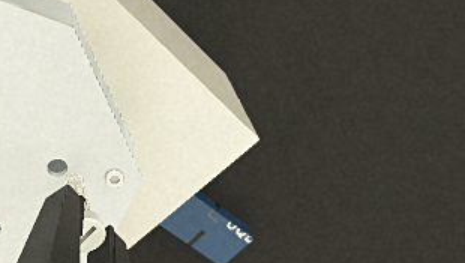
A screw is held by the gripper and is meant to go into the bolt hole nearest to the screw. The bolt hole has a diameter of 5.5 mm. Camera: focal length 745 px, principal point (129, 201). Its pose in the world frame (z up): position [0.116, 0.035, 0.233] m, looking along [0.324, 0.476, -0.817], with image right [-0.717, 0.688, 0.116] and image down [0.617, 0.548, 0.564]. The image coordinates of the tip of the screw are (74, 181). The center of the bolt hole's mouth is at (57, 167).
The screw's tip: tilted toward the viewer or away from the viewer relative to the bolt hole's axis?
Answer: Away
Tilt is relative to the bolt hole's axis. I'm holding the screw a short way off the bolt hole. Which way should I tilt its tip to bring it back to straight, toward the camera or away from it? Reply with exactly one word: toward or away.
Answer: toward
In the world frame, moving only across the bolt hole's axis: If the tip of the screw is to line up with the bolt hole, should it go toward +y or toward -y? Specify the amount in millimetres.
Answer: 5.2 mm -y
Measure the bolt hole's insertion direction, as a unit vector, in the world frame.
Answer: [0.00, 0.00, -1.00]
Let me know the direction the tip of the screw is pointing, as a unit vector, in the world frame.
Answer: [0.08, 0.02, -1.00]
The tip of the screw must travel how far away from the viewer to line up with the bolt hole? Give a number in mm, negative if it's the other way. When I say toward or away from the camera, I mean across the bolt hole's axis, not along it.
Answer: -3.2
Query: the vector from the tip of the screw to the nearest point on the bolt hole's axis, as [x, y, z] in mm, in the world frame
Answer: [1.0, -5.2, 0.0]
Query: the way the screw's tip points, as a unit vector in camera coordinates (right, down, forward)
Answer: [-0.16, -0.50, 0.85]
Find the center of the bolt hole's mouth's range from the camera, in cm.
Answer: 19.9 cm
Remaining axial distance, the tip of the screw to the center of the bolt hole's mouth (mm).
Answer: 2.2 mm
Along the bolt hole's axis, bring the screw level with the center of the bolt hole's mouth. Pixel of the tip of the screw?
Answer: (74, 176)
